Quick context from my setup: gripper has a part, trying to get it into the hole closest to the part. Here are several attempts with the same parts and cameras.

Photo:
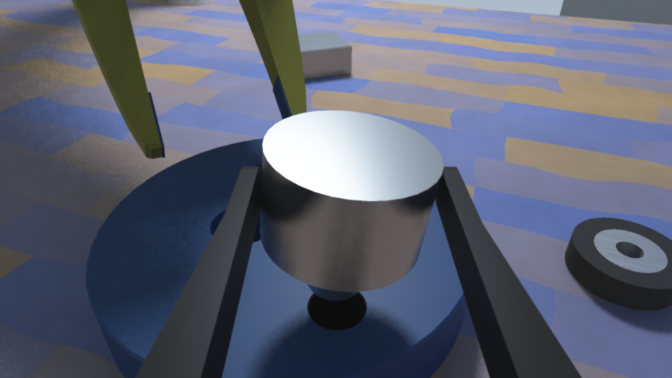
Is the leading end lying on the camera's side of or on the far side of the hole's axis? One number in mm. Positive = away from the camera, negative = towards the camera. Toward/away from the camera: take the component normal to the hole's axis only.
1.9
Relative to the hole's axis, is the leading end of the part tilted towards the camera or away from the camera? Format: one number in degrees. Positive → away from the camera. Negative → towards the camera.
0
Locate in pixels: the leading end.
x=333, y=280

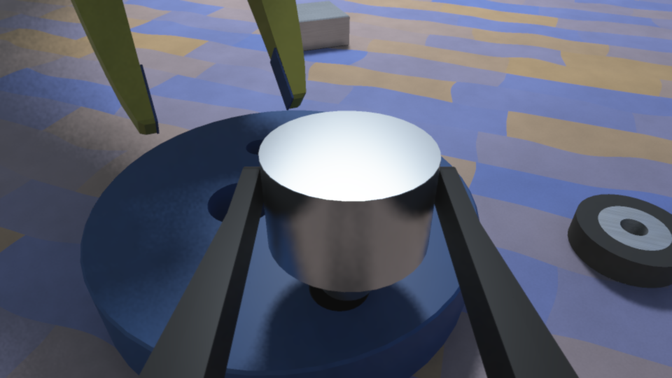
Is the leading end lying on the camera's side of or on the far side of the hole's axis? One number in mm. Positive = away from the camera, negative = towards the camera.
1.0
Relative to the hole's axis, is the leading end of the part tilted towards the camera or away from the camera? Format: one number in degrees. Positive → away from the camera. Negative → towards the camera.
-3
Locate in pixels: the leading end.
x=346, y=280

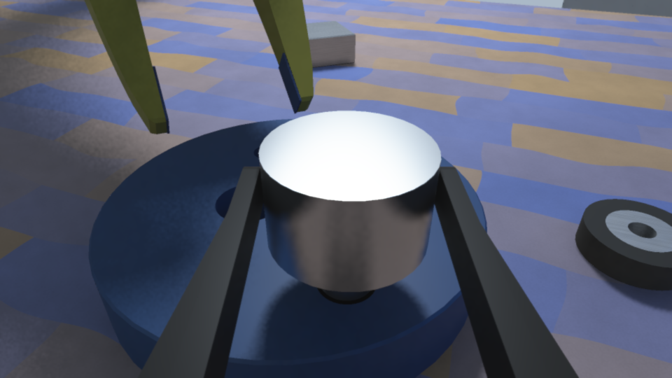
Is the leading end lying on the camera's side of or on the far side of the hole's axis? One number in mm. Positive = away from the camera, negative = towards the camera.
0.1
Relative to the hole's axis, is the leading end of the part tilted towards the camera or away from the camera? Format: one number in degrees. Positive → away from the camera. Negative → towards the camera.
0
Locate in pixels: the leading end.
x=346, y=280

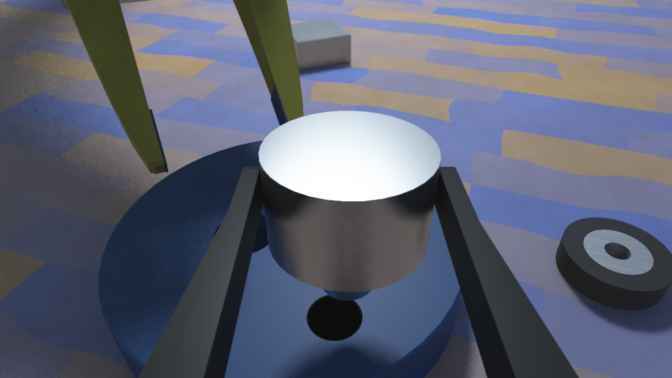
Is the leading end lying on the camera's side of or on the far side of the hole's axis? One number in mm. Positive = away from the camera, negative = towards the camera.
-1.3
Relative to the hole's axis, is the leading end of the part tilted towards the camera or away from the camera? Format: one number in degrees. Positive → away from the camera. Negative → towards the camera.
-4
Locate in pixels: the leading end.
x=346, y=280

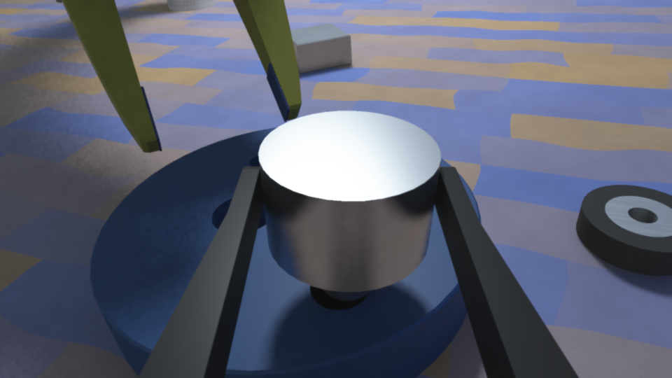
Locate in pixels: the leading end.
x=346, y=280

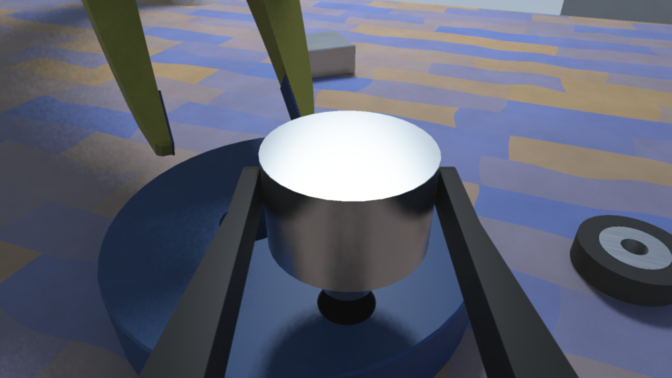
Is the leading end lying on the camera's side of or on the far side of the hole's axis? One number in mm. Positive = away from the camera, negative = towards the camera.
0.0
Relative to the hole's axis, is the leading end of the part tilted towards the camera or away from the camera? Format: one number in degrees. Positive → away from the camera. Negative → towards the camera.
0
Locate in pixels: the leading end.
x=346, y=280
